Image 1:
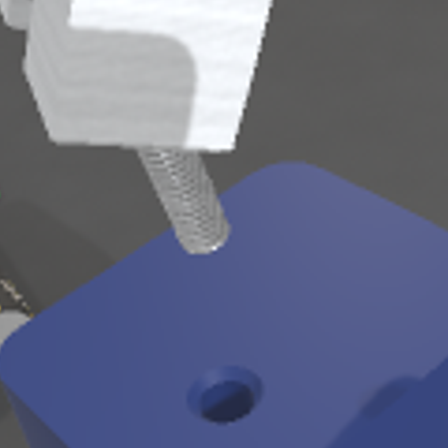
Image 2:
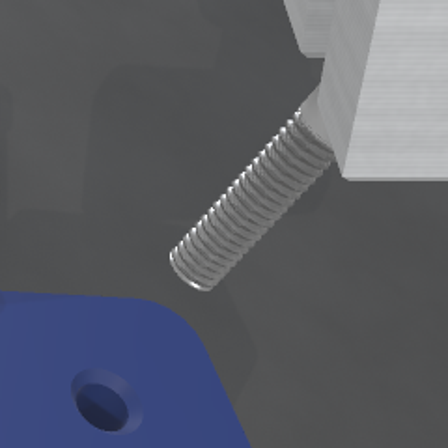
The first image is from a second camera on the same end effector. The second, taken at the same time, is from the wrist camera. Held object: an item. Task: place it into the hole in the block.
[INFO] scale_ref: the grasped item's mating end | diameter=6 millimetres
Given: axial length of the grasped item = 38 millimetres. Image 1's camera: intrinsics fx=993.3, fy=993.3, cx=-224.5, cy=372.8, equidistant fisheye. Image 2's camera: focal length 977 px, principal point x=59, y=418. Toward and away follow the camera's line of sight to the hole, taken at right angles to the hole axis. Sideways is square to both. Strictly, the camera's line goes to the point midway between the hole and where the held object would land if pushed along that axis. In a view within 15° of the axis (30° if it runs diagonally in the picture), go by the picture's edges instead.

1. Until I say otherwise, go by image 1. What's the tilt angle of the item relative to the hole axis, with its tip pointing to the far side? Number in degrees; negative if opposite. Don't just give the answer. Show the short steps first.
If it were straight, the item would be seen about 54° from end-on
It's seen about 48° from end-on
Its back end leans 54 - 48 = 6° to the near side, so its tip points to the far side
=> 6
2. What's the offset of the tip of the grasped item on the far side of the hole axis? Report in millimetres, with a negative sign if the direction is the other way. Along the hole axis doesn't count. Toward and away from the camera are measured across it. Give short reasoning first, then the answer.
Image 1: tip at x=205, y=235, hole at x=224, y=394
Image 2: tip at x=190, y=271, hole at x=107, y=400
Let g be the gap along the axis, d the offset away from image 1's camera, and s the offset to the right in image 1
s ≈ 2.0 mm
In image 1 it looks 17.3 mm out along the axis: 0.71 g + 0.7 d - 0.01 s = 17.3
In image 2 it looks 16.0 mm out along the axis: 0.73 g - 0.65 d - 0.22 s = 16.0
Solving: g = 23.4 mm, d = 1.0 mm
=> 1.0
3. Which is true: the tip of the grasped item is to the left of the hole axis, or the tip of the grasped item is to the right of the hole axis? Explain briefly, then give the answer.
Tip at x=205, y=235, hole at x=224, y=394
Gap along the axis ≈ 23.4 mm
Pushed straight in, it lands at x=239, y=385
Its miss has a component of 15.7 px right
Scale that way ≈ 7.82 px/mm
Offset = 15.7 / 7.82 = 2.0 mm
=> right
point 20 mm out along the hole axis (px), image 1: x=195, y=268
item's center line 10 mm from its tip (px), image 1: x=176, y=169
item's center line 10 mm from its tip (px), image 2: x=253, y=202
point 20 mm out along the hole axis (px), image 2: x=191, y=295
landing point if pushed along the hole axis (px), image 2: x=91, y=399
